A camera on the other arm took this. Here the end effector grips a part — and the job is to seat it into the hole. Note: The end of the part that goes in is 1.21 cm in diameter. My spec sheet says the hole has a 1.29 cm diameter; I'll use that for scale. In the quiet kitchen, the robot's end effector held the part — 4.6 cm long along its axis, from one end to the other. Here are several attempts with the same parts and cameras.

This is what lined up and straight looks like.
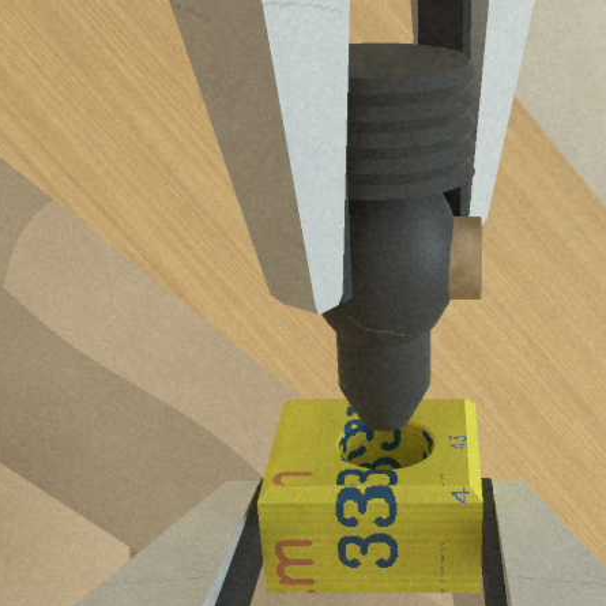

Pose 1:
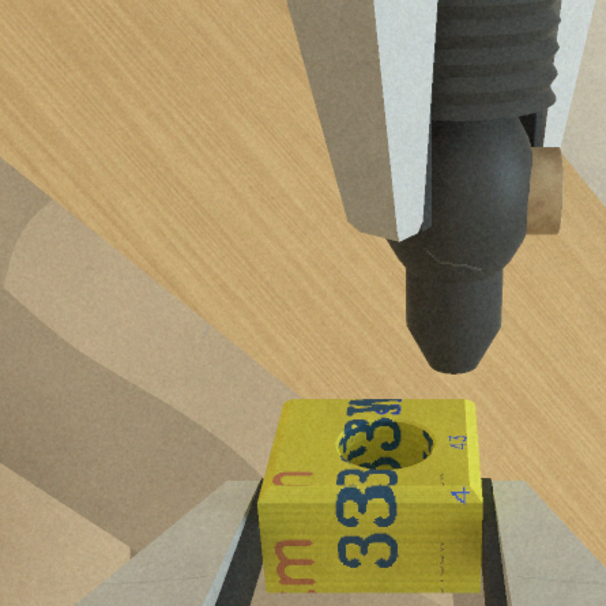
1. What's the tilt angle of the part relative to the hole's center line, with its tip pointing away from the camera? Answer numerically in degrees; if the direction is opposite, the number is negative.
0
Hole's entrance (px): (386, 442)
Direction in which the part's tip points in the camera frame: [0.00, 0.88, 0.48]
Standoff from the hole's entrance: 12.3 mm

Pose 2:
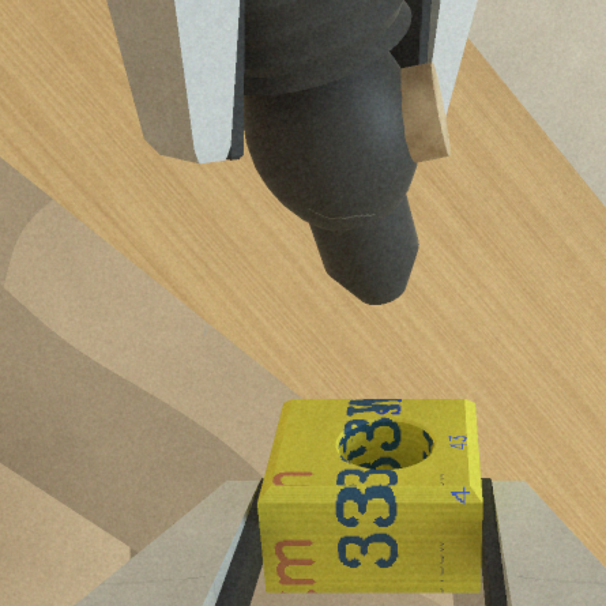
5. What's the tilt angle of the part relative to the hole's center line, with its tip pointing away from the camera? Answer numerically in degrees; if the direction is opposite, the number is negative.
15
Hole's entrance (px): (386, 442)
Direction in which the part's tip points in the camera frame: [0.20, 0.70, 0.69]
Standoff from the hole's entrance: 21.7 mm

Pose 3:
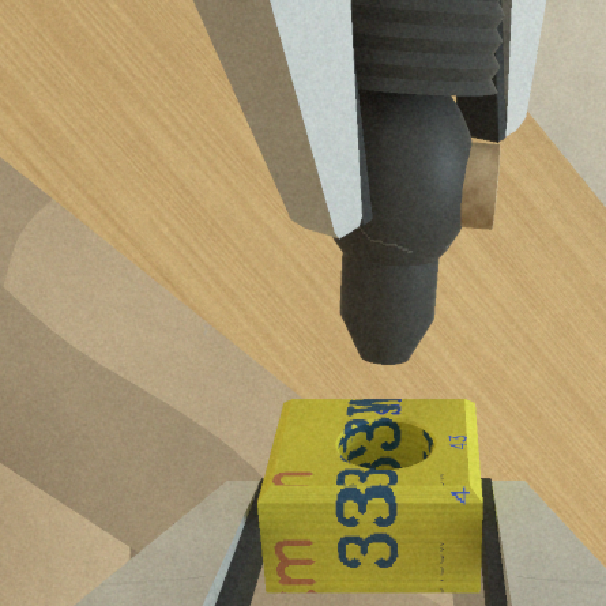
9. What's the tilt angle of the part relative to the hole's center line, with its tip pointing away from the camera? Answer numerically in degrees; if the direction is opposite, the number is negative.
-7
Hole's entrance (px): (386, 442)
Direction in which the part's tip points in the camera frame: [-0.08, 0.93, 0.36]
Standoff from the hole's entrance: 13.1 mm

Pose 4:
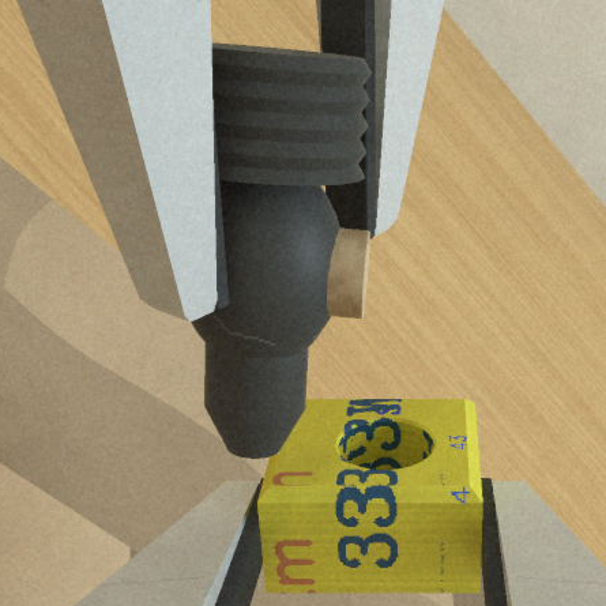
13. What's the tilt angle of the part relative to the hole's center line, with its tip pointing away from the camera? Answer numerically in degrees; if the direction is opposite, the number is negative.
-8
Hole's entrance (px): (386, 442)
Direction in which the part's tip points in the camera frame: [-0.09, 0.94, 0.33]
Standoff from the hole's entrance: 6.2 mm

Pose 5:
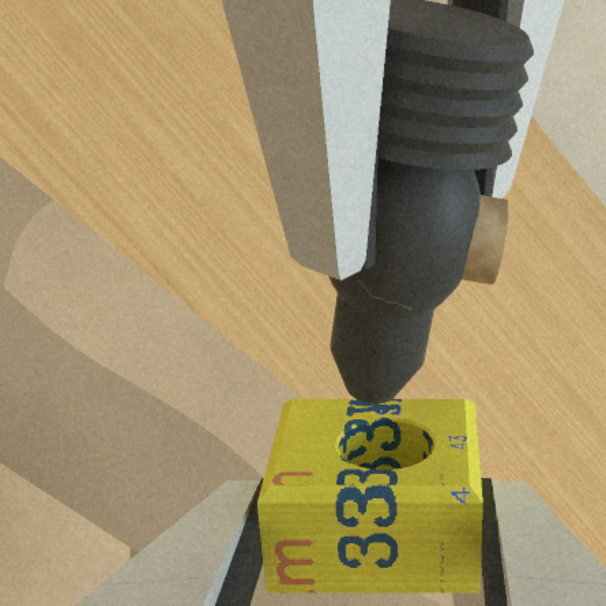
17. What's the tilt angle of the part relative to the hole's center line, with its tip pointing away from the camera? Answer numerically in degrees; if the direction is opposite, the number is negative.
2
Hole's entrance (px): (386, 442)
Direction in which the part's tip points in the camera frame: [-0.17, 0.85, 0.50]
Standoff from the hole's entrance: 9.3 mm
